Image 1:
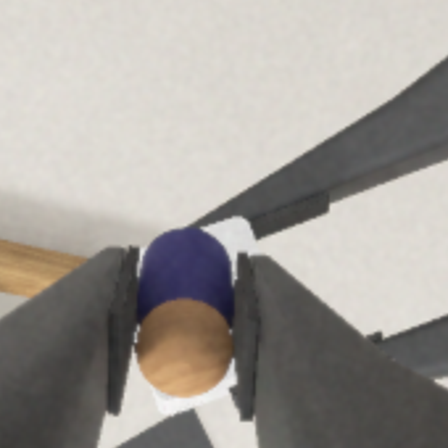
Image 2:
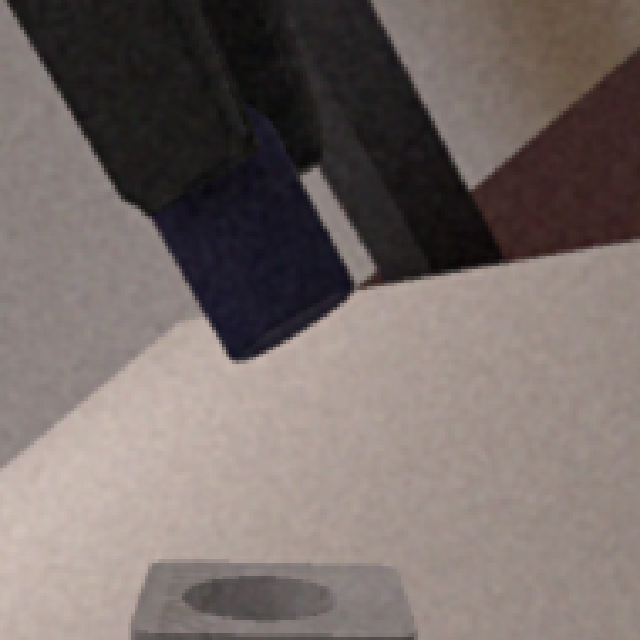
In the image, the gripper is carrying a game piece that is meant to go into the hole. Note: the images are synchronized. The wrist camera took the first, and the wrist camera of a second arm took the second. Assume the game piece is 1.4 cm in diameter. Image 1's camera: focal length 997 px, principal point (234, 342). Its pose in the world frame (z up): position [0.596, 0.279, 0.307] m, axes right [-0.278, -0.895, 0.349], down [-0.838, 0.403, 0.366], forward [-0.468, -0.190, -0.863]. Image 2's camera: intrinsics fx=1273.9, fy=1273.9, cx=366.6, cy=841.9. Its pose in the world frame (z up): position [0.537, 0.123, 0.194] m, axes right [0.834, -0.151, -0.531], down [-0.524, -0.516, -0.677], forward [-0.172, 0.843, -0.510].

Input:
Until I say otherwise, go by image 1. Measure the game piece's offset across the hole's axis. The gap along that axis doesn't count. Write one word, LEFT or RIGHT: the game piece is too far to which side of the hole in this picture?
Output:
LEFT

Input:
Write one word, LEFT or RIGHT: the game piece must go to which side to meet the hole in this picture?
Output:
RIGHT

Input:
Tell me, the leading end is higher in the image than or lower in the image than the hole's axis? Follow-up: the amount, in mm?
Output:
Higher, 1.7 mm

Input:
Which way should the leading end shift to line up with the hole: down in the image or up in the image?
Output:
Down

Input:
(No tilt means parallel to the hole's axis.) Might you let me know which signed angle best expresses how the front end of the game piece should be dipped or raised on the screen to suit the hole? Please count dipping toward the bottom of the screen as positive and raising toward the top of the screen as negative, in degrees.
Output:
+33°
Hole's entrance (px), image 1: (209, 312)
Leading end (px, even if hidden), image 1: (186, 269)
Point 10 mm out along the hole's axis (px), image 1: (211, 301)
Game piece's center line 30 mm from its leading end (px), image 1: (184, 353)
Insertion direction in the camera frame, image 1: [-0.06, 0.16, 0.99]
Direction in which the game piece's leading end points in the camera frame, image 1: [-0.03, -0.41, 0.91]
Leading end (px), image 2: (294, 327)
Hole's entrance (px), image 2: (261, 597)
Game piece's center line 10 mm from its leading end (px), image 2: (241, 227)
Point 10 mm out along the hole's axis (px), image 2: (261, 498)
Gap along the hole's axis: 25.6 mm
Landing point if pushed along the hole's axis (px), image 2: (291, 588)
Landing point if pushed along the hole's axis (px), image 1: (185, 302)

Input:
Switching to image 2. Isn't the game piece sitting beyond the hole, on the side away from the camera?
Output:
Yes

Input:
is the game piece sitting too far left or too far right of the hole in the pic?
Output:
too far right
